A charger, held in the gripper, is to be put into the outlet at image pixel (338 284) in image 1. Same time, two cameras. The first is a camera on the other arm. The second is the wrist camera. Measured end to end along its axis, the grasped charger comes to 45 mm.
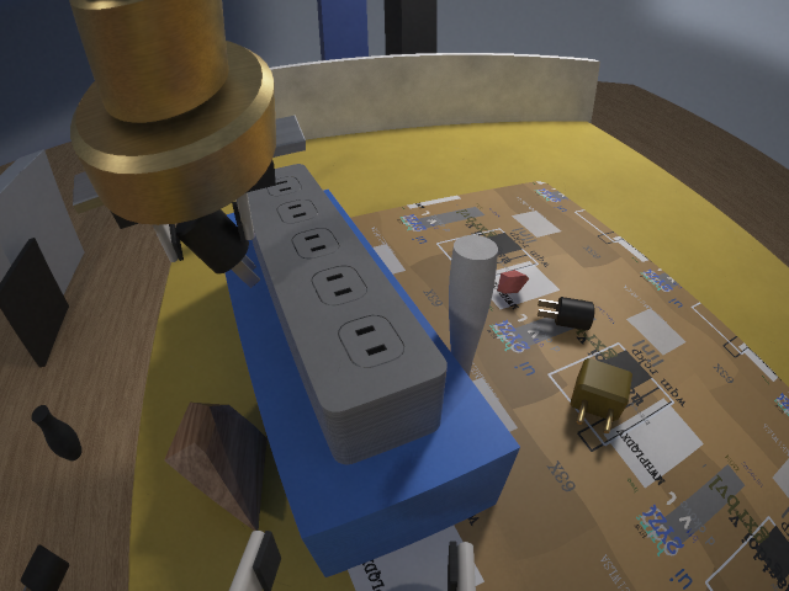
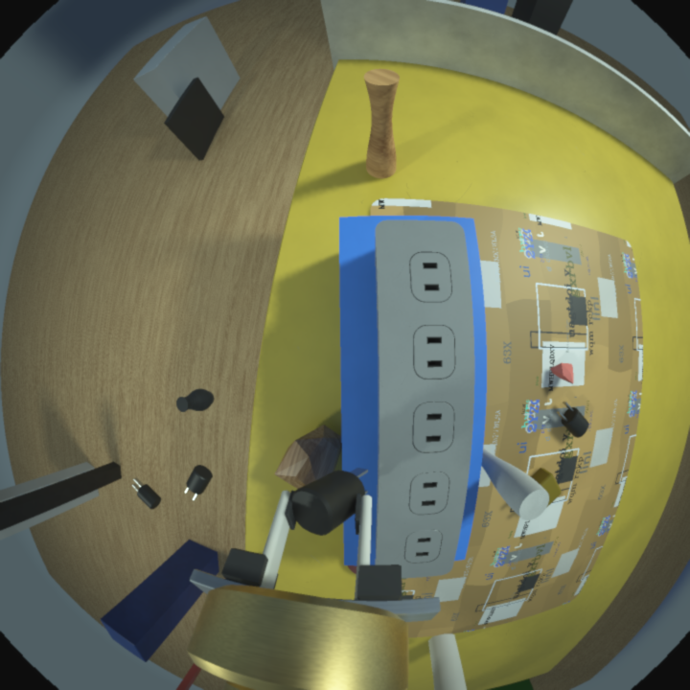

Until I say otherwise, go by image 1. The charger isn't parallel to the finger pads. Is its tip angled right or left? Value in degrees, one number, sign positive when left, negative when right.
-27

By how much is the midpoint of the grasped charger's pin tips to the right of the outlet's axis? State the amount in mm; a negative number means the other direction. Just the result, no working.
-40.6

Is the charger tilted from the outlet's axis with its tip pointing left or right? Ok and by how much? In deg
right, 27°

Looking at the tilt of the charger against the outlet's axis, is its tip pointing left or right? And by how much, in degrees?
right, 27°

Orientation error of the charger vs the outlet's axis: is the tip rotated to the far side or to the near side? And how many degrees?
far side, 1°
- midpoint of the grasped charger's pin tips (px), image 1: (253, 276)
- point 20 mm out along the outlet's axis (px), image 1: (334, 250)
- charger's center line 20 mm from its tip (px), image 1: (227, 251)
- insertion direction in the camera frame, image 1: [0.02, 0.76, 0.65]
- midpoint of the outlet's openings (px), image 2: (429, 494)
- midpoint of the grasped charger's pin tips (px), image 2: (363, 480)
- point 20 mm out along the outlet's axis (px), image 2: (435, 511)
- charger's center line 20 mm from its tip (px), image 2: (342, 493)
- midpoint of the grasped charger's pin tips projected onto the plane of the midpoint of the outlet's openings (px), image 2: (363, 474)
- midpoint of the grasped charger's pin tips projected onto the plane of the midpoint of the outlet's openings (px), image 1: (256, 289)
